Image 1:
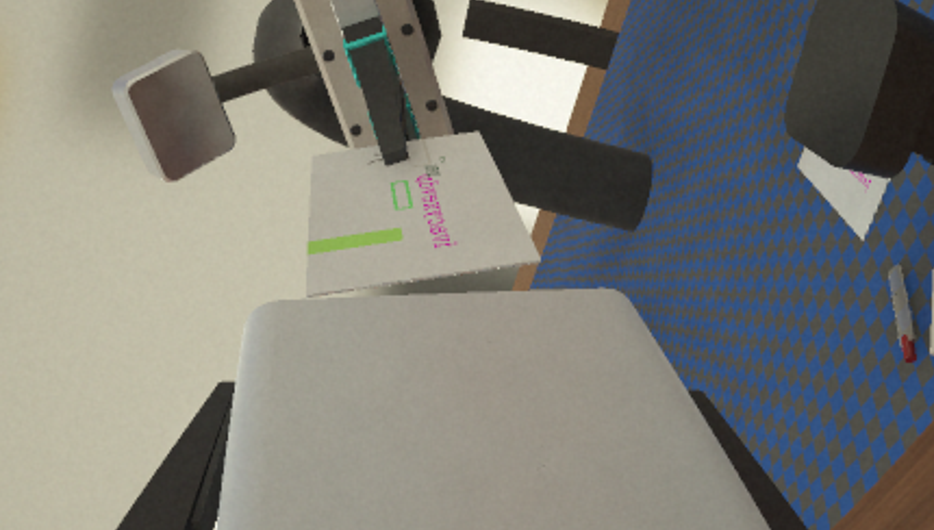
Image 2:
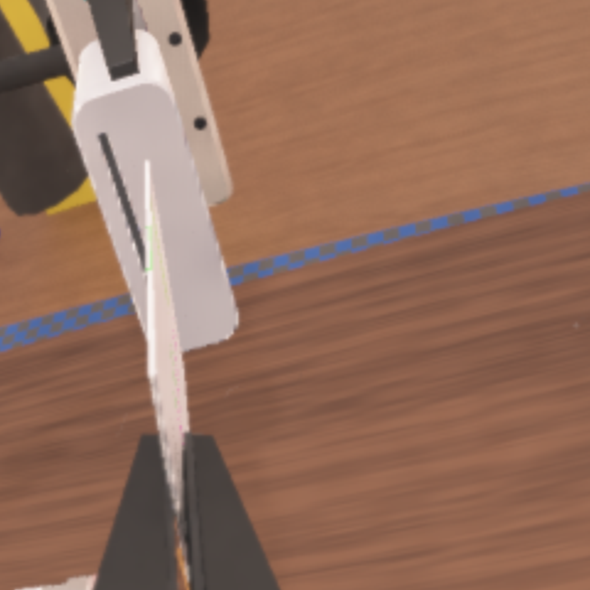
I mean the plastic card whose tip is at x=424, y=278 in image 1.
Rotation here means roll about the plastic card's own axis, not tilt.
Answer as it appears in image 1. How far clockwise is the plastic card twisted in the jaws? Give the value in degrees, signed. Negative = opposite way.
11
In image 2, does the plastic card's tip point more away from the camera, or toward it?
Away
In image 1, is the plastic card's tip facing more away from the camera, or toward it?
Toward
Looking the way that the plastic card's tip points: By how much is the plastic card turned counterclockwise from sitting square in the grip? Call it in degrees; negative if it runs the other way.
11
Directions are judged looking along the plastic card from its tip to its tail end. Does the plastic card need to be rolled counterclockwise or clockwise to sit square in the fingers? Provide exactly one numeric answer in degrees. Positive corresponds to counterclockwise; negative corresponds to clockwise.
11
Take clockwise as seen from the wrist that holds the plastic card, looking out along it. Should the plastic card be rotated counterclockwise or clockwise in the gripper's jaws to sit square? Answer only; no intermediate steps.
Clockwise
